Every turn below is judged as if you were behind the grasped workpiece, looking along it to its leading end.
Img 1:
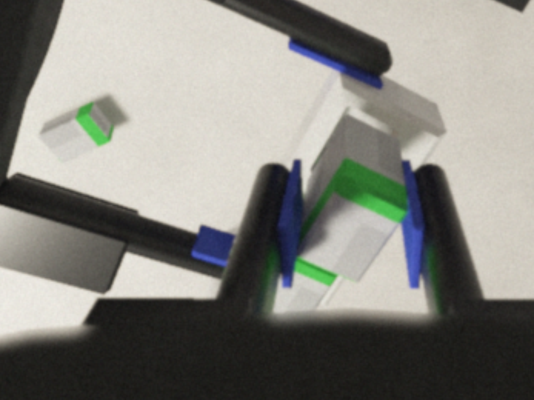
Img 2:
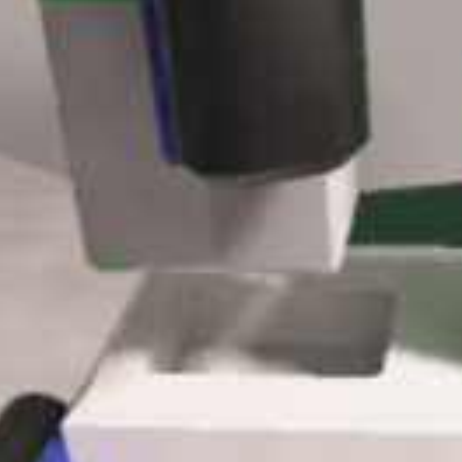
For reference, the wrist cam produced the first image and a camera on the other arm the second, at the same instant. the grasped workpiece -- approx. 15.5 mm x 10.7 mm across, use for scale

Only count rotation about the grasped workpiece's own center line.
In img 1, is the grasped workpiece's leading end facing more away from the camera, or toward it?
Away

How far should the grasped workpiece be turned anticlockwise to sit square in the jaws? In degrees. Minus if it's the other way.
28

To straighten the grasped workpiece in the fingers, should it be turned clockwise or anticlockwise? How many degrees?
28° anticlockwise

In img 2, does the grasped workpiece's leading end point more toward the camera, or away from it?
Away
